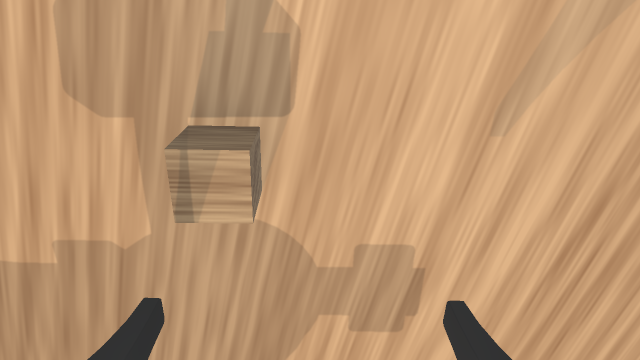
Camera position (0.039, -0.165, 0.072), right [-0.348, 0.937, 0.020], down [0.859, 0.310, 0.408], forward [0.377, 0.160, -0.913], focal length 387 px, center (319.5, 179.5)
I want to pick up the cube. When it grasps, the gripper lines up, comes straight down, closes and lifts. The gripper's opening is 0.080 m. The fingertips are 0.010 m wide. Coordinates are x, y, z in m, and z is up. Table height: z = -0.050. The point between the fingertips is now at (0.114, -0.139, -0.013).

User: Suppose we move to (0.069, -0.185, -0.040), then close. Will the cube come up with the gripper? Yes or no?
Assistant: No
